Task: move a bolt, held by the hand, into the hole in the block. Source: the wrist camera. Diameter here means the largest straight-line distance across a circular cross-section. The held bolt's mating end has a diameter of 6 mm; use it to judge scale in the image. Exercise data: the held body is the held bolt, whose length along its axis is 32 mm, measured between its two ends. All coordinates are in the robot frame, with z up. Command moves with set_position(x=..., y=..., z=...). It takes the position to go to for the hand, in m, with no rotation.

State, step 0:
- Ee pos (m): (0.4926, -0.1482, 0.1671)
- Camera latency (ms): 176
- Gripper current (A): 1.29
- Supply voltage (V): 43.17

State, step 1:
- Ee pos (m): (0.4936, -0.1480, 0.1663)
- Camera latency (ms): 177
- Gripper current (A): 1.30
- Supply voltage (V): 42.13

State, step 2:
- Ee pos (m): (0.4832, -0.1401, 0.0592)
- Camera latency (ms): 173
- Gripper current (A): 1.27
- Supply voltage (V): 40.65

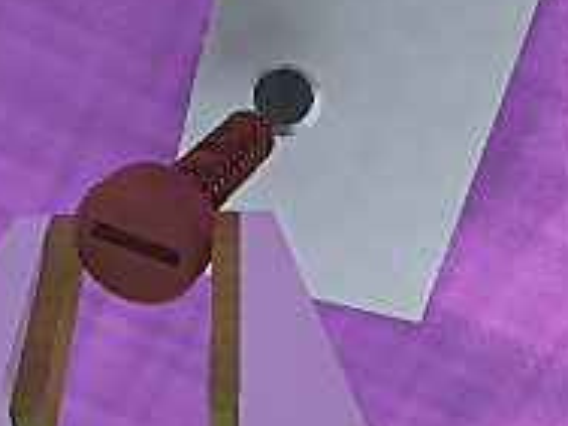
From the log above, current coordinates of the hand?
(0.4832, -0.1401, 0.0592)
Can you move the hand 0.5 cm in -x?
set_position(x=0.4782, y=-0.1401, z=0.0592)
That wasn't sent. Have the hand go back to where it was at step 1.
set_position(x=0.4936, y=-0.1480, z=0.1663)
